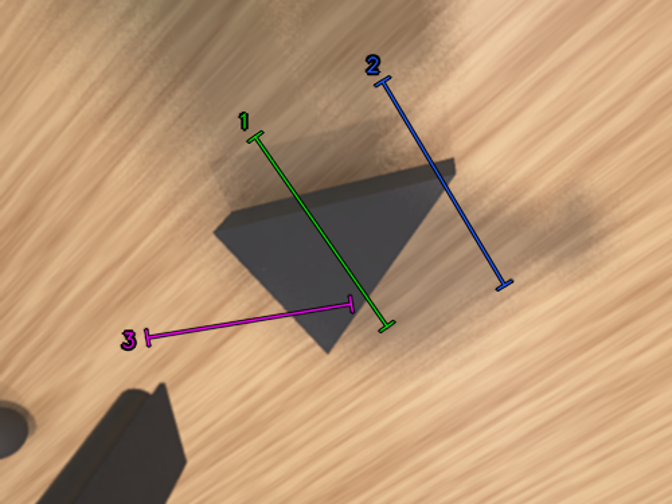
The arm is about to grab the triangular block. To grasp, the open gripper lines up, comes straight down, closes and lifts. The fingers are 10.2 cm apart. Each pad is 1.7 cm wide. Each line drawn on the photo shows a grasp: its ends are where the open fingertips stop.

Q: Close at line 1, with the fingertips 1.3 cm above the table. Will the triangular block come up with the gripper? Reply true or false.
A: true
